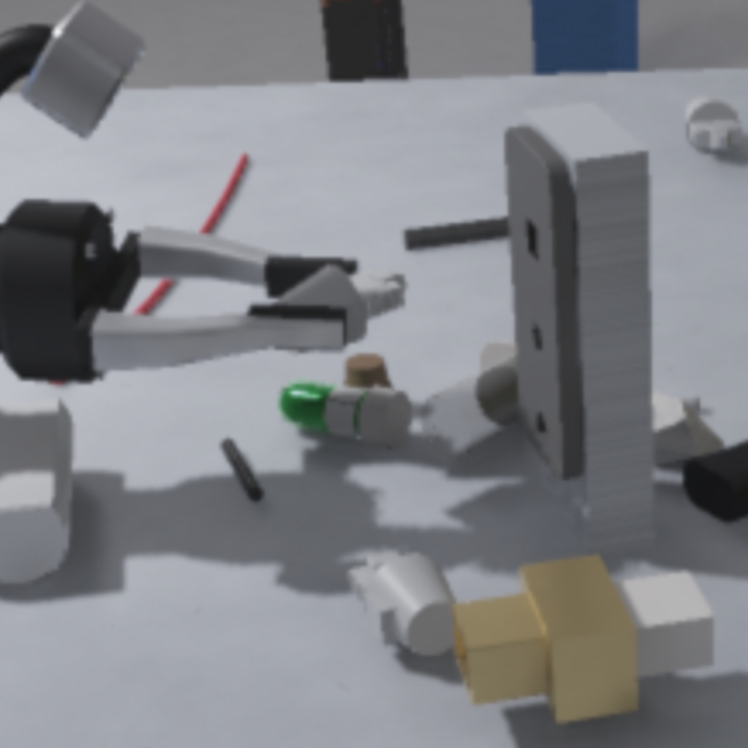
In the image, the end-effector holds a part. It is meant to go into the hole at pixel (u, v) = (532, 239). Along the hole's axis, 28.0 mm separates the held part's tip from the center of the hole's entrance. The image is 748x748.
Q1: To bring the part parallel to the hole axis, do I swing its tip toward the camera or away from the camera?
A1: toward
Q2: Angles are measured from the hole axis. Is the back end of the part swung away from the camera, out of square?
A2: No
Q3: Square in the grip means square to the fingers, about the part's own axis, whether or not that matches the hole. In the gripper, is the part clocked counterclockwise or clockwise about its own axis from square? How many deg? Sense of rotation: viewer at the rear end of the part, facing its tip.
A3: Unclear from this view: probably between 48 degrees clockwise and 6 degrees counterclockwise. A closer look or another angle would help.
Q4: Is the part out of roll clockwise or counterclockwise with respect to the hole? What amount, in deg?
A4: Unclear from this view: somewhere between 36 degrees clockwise and 18 degrees counterclockwise. I'd look again from closer, or from another side.
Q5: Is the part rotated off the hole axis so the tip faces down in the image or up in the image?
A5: up
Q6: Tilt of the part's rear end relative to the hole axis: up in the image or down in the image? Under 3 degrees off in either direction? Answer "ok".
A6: down
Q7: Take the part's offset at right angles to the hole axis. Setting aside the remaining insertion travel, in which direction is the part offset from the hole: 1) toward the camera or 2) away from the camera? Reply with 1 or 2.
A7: 2
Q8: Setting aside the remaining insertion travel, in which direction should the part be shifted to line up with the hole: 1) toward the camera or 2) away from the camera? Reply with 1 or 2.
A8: 1
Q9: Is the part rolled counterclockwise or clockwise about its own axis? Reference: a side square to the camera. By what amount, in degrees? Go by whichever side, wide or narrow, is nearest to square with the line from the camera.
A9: Unclear from this view: somewhere between 39 degrees clockwise and 15 degrees counterclockwise. A closer look or another angle would help.
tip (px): [402, 279]
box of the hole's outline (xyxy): [526, 217, 538, 262]
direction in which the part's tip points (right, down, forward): [0.79, -0.44, 0.43]
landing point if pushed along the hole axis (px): [483, 267]
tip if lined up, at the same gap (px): [442, 252]
